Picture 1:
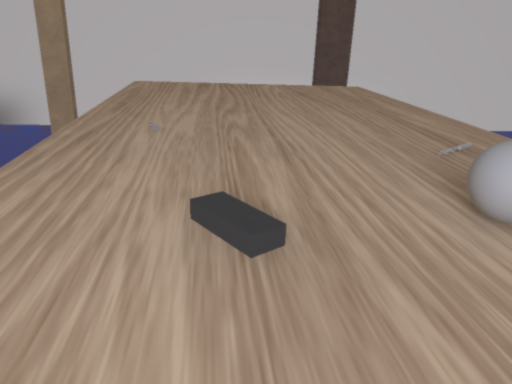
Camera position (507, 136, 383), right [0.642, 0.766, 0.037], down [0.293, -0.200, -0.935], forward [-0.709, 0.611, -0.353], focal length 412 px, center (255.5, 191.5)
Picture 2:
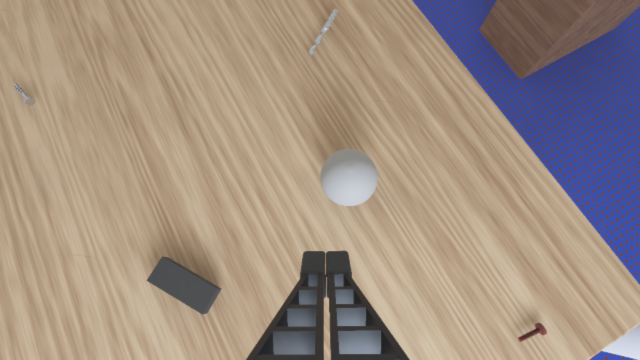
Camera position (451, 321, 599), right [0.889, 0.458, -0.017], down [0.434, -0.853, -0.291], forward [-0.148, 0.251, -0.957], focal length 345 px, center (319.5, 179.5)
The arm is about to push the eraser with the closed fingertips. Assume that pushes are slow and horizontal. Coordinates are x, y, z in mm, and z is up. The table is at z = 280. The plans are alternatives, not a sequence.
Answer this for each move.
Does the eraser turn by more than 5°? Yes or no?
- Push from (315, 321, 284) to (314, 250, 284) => Yes
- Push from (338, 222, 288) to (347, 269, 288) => Yes
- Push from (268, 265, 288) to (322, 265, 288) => No
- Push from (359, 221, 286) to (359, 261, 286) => Yes
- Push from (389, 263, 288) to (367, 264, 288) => No
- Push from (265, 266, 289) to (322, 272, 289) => Yes
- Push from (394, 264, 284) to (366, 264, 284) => No
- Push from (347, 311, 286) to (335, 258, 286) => Yes
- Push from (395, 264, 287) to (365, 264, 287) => No
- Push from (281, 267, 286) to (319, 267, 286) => No
